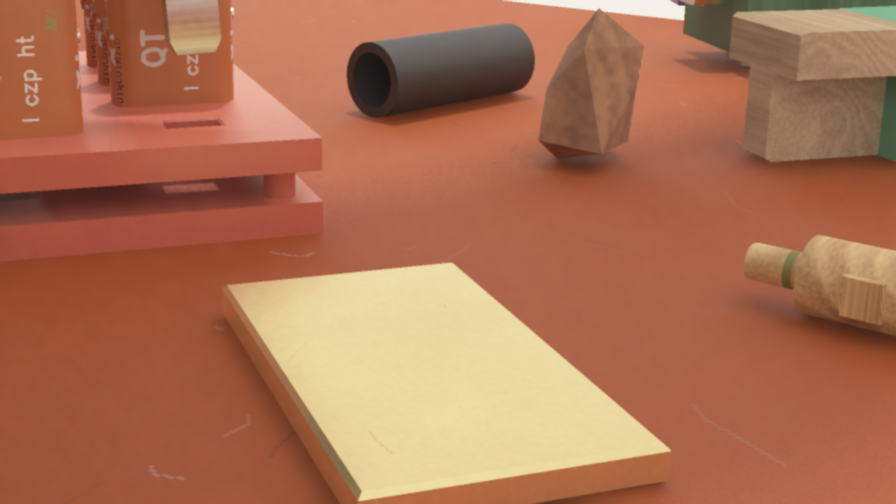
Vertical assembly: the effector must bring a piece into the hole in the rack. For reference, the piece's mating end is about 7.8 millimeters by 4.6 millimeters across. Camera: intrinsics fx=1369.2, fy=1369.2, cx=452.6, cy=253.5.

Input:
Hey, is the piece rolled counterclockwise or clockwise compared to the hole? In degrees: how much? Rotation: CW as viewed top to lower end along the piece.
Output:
0°
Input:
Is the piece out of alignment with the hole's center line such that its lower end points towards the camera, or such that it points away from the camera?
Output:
towards
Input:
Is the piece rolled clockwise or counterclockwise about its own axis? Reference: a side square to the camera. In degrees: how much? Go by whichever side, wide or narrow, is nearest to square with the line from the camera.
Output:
counterclockwise, 9°
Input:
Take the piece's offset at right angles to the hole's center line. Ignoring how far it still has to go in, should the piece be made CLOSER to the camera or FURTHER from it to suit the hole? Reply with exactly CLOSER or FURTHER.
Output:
FURTHER
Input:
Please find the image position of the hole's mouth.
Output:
(192, 122)
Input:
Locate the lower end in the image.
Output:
(194, 52)
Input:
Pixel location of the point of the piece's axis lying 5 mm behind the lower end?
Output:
(191, 19)
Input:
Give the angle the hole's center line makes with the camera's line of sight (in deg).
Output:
77°
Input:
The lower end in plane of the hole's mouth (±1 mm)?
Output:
no
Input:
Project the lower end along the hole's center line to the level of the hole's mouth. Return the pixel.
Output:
(197, 129)
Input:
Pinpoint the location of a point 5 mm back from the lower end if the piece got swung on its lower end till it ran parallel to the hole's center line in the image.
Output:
(193, 19)
